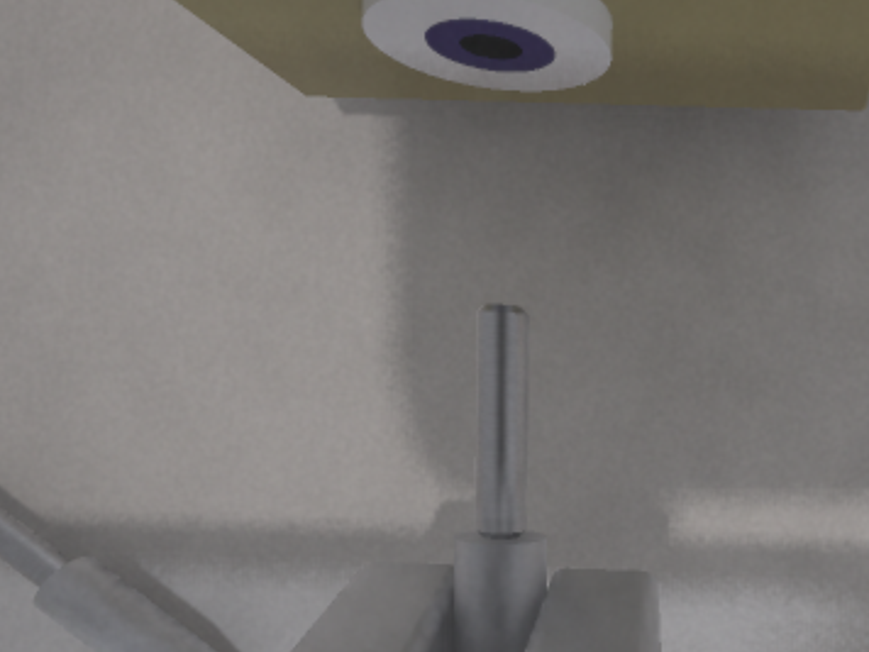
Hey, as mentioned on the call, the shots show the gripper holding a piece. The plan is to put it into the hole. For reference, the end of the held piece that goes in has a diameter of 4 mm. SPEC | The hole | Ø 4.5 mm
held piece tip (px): x=502, y=305
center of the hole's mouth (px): x=491, y=46
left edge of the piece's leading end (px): x=484, y=304
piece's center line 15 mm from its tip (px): x=501, y=499
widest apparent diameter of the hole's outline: 64 px
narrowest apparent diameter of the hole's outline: 24 px
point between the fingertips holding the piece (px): x=514, y=617

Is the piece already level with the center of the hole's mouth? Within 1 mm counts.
no
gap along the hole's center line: 19 mm
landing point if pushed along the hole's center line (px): x=505, y=50

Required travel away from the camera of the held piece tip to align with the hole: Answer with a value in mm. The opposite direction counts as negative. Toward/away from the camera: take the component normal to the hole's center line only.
0

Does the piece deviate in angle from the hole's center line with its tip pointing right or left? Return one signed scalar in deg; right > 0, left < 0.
0
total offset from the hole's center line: 1 mm
